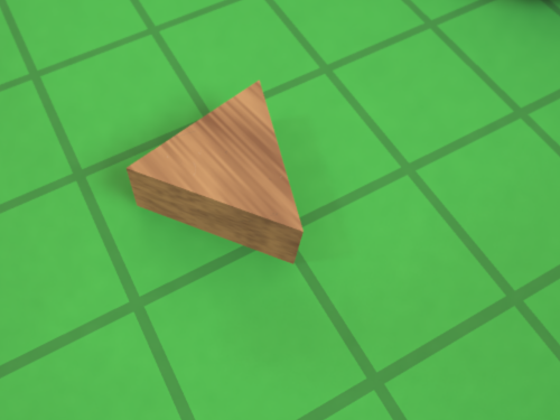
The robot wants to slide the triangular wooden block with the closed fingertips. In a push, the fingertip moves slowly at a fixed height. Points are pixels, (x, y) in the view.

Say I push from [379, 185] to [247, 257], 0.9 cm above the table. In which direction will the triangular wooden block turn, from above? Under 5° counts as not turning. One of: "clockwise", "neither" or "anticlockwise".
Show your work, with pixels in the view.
In the view, it goes mostly left.
The center of mass is at [228, 176]. Projected to the push's height, it's at [228, 182].
The push's line passes below the center of mass.
Pushing left, below the center of mass, turns it clockwise.
Answer: clockwise
